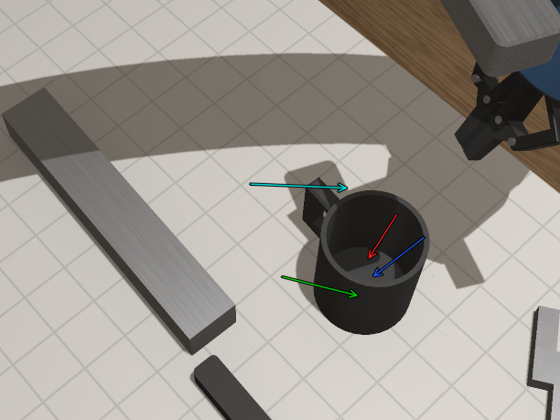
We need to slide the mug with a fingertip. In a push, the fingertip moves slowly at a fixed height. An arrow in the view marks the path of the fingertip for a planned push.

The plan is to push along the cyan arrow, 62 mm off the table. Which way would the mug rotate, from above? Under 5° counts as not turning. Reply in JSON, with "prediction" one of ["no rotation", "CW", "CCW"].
{"prediction": "CW"}
